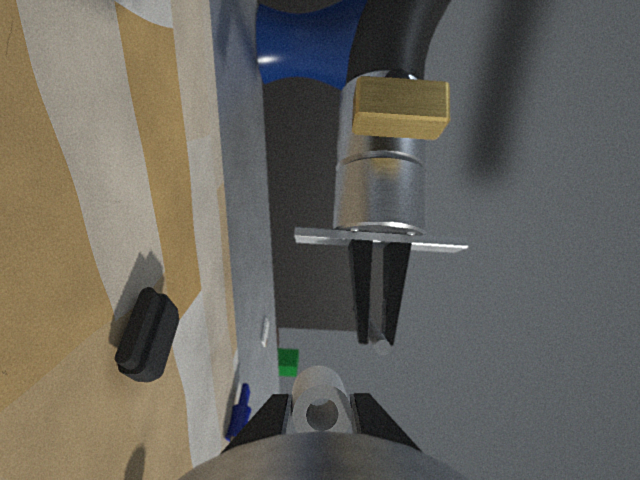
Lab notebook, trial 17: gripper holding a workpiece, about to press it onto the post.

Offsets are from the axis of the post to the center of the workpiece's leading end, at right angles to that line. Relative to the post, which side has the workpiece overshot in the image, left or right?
Left
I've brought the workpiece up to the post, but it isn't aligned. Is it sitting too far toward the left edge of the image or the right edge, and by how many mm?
The left edge, 31.7 mm
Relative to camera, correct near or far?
Far
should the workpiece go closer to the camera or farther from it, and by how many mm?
farther from the camera, 17.6 mm
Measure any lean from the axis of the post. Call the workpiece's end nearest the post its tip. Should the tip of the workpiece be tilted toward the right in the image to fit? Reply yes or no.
yes
